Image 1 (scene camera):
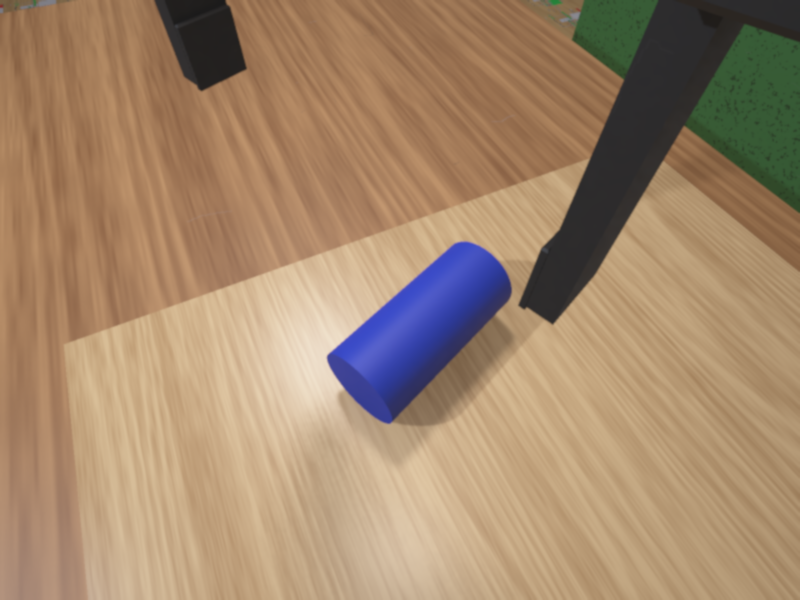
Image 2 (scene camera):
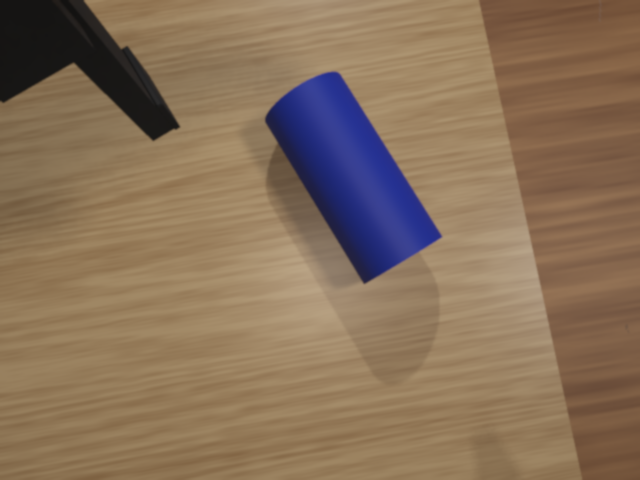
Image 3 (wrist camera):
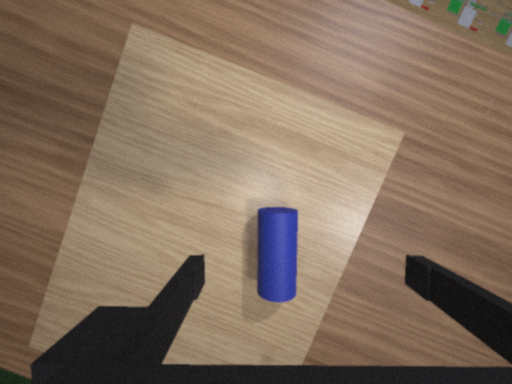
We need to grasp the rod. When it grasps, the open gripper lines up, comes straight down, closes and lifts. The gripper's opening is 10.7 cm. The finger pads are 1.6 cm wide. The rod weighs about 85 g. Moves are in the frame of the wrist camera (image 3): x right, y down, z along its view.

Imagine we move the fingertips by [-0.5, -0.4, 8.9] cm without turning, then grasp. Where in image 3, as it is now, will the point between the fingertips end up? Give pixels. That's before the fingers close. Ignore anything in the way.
[279, 233]

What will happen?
It slips out of the fingers as they lift.

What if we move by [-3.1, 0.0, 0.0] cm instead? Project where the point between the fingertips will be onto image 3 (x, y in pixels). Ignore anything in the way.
[246, 268]

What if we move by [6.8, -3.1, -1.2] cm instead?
[448, 212]

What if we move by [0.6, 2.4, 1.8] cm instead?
[307, 298]

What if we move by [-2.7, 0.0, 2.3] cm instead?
[253, 257]

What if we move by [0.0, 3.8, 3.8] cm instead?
[293, 306]

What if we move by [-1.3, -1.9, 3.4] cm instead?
[275, 225]

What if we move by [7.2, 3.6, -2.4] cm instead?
[479, 366]

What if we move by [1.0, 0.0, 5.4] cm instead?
[303, 246]
